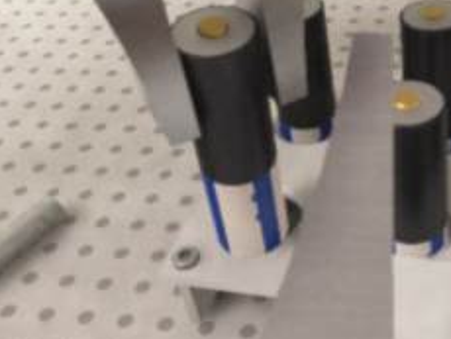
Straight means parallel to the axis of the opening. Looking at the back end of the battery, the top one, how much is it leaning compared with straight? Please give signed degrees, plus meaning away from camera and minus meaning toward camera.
-6°
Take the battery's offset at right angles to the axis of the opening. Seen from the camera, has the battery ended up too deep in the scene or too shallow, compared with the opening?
Too shallow
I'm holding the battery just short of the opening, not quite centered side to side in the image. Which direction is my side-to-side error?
Leftward.
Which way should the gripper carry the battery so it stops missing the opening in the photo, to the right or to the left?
It should carry it to the right.
